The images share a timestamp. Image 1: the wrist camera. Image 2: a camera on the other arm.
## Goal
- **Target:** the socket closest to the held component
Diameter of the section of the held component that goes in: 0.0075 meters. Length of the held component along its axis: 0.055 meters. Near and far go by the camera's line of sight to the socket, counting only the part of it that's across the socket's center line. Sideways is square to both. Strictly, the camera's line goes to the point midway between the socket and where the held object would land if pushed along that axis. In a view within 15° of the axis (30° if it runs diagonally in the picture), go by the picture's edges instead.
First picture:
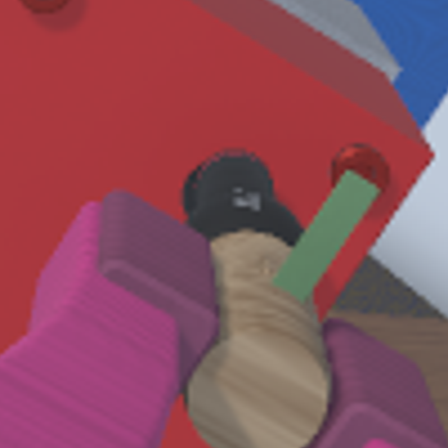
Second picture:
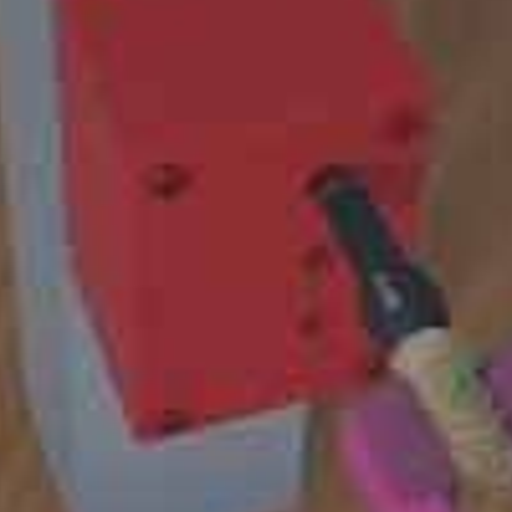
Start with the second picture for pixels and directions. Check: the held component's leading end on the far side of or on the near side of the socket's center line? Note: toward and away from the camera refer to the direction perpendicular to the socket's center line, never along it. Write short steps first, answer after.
The second picture: tip at x=338, y=187, socket at x=330, y=183
The first picture: tip at x=234, y=185, socket at x=221, y=197
Let g be the gap along the axis, d the offset away from the second picture's camera, and s the offset to the right in the second picture
s ≈ 0.7 mm
In the second picture it looks 1.2 mm out along the axis: 0.78 g + 0.63 d = 1.2
In the first picture it looks -1.0 mm out along the axis: 0.27 g + 0.92 d + 0.28 s = -1.0
Solving: g = 3.4 mm, d = -2.3 mm
So: Near side
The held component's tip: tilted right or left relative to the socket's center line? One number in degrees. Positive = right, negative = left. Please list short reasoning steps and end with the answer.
Tip at x=338, y=187
50 mm back along its center line: x=475, y=448
If it were straight, that would be at x=479, y=446
The difference has a component of 3.7 px left
At about 7.75 px/mm, that's 3.7 / 7.75 = 0.5 mm
Its tail end leans asin(0.5 / 50) = 1° that way, so its tip points right
So: +1
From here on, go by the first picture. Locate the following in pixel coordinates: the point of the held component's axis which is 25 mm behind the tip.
x=242, y=263
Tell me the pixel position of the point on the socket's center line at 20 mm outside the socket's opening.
x=228, y=258
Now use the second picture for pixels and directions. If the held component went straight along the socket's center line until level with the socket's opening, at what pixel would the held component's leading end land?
x=330, y=172
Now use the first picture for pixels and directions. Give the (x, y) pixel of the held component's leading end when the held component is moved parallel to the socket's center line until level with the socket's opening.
x=232, y=176
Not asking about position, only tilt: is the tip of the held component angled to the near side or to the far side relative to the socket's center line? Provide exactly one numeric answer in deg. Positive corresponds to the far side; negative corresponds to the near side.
0
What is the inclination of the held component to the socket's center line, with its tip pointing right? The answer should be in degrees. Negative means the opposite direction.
0
